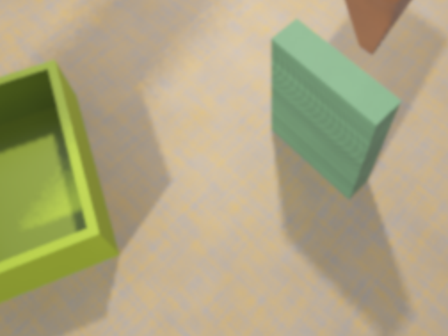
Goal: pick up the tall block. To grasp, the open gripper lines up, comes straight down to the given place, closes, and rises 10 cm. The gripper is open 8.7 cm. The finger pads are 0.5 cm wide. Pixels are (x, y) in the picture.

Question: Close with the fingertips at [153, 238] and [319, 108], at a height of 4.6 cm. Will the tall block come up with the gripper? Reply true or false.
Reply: false
